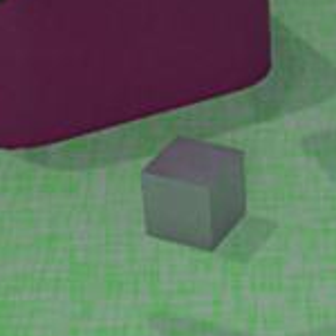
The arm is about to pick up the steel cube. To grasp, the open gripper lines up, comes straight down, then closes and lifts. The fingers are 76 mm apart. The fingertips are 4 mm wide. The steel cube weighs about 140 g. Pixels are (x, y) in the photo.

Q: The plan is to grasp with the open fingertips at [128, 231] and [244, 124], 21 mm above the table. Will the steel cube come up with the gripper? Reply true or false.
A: true
